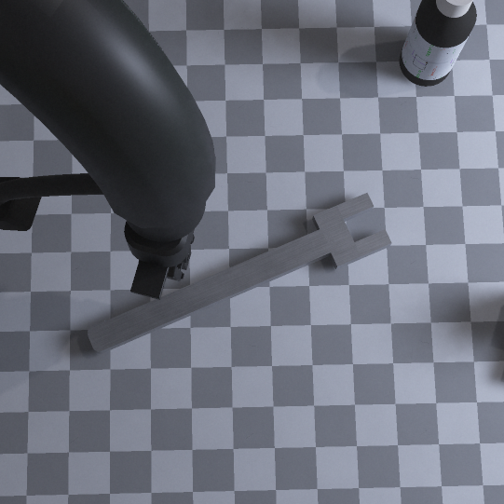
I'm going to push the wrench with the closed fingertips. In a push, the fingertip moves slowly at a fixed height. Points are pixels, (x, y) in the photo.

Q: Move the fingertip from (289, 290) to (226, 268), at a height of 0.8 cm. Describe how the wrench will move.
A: It slides along with almost no turn.
